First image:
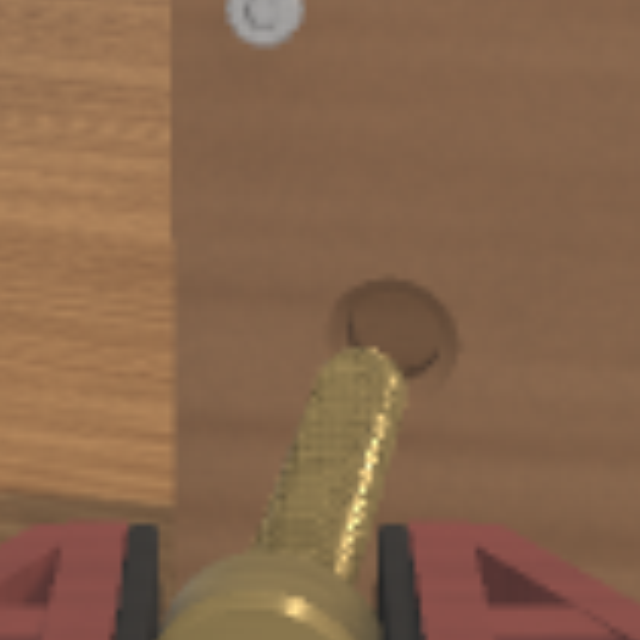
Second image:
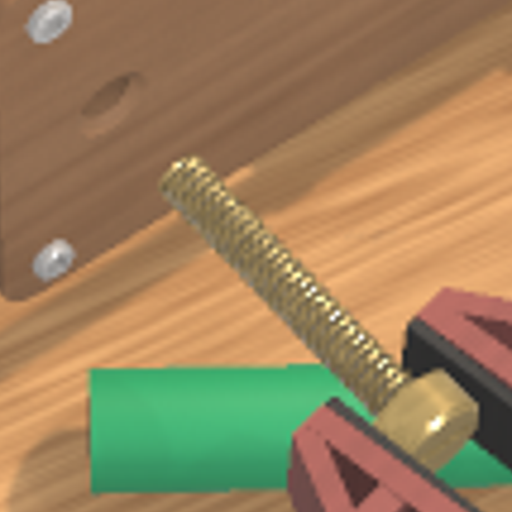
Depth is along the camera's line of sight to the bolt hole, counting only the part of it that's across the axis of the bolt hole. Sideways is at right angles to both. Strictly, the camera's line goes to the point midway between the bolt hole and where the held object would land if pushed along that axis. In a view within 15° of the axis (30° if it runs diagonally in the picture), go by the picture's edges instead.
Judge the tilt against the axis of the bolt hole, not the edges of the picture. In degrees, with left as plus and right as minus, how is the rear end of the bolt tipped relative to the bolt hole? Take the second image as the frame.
-1.7°

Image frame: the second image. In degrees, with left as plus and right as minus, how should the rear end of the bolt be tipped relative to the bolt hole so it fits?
+1.7°

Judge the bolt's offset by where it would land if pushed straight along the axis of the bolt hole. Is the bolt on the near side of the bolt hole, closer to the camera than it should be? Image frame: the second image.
Yes
